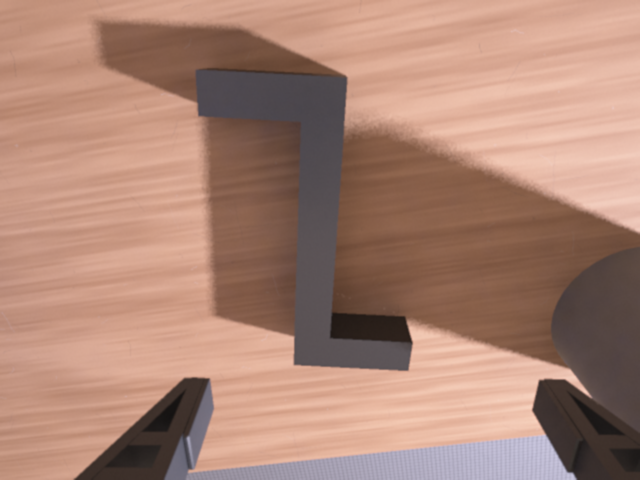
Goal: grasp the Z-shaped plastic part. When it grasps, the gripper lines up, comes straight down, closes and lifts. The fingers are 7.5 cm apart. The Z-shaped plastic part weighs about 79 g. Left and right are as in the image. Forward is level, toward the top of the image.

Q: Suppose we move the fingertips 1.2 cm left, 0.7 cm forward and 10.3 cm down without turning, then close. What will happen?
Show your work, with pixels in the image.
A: Open fingertips: [241, 215] and [410, 215]
Their height above the table: 1.7 cm
Way in: clear.
The fingers overlap it by 0.6 cm from their tips.
Width at the pads: 1.7 cm
Once gripped, the pads press on it head-on.
Weight: about 79 g
Center of mass: [317, 231], 1.0 cm horizontally from the middle of where it's gripped
The pads can hold that.
Answer: It's held firmly, and lifts cleanly.
